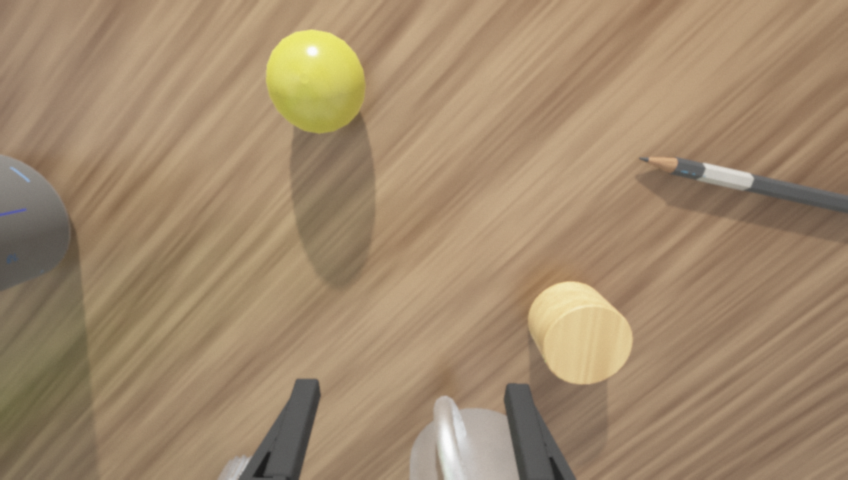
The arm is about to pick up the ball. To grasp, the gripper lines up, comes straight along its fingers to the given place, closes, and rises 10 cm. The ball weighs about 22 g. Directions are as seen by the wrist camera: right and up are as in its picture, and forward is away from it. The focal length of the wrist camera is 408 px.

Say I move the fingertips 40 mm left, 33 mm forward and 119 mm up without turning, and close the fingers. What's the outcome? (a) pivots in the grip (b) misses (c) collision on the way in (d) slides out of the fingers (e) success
e
